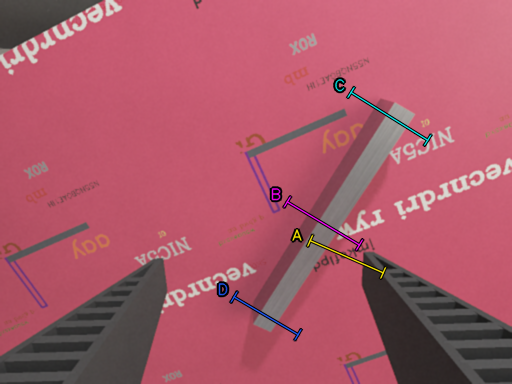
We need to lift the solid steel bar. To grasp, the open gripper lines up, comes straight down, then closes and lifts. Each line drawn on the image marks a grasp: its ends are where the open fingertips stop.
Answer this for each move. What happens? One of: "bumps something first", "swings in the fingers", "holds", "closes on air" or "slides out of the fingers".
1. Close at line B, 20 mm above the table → holds
